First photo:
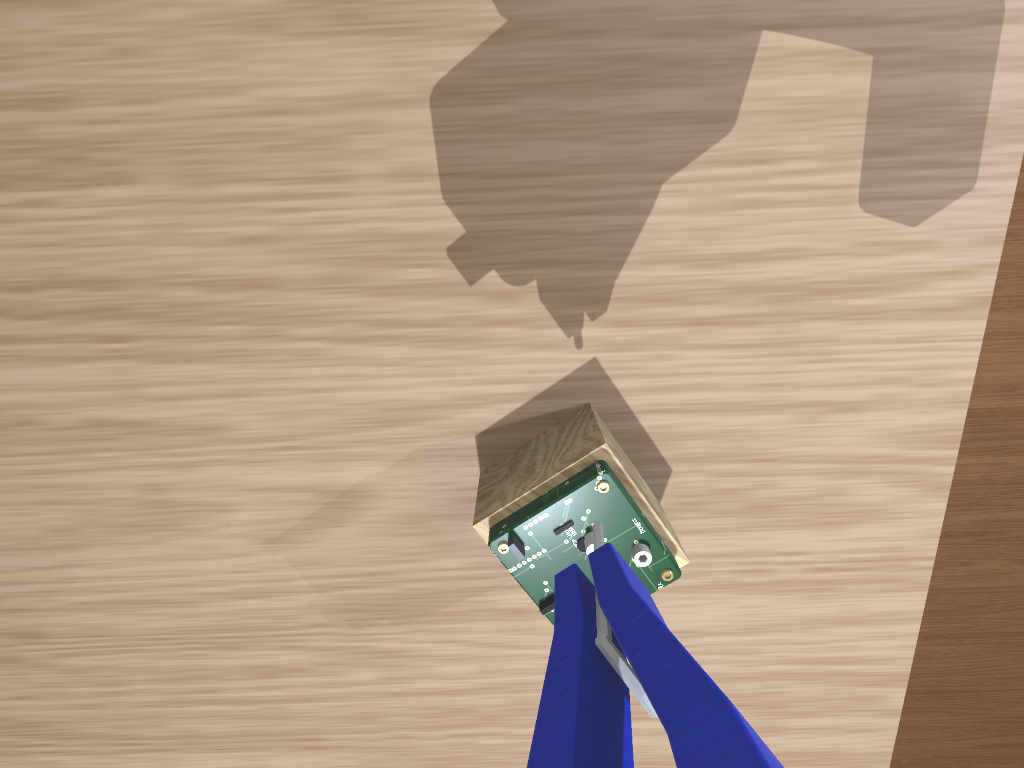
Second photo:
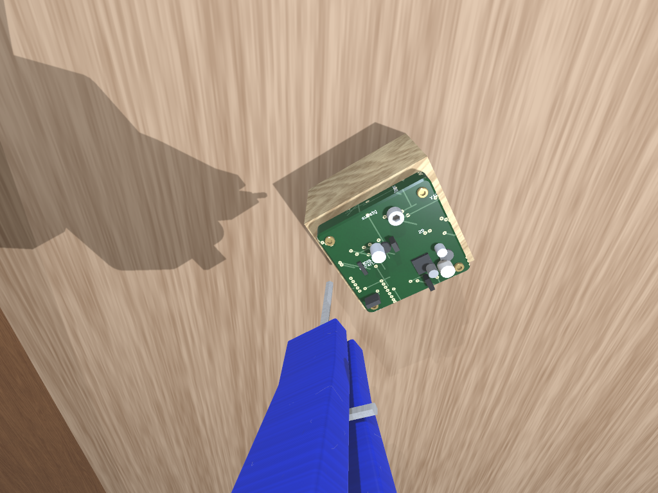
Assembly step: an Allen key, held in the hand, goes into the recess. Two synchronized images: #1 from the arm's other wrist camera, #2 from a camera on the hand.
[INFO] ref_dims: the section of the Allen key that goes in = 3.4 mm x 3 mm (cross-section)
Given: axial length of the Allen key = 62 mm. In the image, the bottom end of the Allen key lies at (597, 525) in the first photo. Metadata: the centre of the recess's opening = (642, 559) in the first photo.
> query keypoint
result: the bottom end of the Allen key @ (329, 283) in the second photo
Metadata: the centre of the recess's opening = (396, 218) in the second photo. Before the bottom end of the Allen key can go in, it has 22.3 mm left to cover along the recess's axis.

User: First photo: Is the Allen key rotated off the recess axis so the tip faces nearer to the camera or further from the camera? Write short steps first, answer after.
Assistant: If it were straight, the Allen key would be seen about 33° from end-on
It's seen about 26° from end-on
Its tail end leans 33 - 26 = 7° nearer to the camera, so its tip points further from the camera
So: Further
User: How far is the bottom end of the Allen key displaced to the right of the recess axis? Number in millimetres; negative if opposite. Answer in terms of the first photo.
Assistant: -11.8
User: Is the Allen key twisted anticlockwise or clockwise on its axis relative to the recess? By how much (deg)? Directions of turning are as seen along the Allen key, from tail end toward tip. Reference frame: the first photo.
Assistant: Unclear from this view: somewhere between 4 degrees clockwise and 28 degrees anticlockwise. I'd look again from closer, or from another side.
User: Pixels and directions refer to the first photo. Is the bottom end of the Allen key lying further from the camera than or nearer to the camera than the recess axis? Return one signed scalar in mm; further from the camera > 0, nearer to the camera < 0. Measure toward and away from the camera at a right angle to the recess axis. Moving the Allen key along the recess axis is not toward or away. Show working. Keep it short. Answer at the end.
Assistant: The first photo: tip at (597, 525), recess at (642, 559)
The second photo: tip at (329, 283), recess at (396, 218)
Let g be the gap along the axis, d the offset away from the first photo's camera, and s the offset to the right in the first photo
s ≈ -11.8 mm
In the first photo it looks -14.8 mm out along the axis: 0.6 g + 0.8 d + 0.03 s = -14.8
In the second photo it looks -36.5 mm across the axis (right is positive): 0.98 d + 0.18 s = -36.5
Solving: g = 22.7 mm, d = -35.1 mm
So: -35.1
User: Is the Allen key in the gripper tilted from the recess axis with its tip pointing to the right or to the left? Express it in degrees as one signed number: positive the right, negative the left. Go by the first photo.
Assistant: 5
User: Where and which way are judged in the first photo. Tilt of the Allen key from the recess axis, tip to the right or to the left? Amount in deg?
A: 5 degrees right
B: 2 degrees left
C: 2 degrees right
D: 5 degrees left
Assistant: A
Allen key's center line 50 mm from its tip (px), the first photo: (603, 616)
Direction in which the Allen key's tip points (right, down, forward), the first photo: [0.13, -0.20, 0.97]
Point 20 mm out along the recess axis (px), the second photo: (404, 239)
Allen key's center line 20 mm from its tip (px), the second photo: (325, 318)
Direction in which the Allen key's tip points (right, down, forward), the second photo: [0.09, -0.59, 0.80]
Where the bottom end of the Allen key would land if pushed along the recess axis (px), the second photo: (329, 256)
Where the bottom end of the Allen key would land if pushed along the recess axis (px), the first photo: (589, 493)
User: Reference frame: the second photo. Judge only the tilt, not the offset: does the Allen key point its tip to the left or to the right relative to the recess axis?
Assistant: Right
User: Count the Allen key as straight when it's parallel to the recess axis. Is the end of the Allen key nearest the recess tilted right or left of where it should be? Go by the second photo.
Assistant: right
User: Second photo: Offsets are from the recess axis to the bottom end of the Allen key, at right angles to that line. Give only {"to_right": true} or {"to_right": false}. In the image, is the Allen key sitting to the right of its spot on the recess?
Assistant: {"to_right": false}
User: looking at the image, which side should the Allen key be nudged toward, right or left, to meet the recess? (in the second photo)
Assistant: right
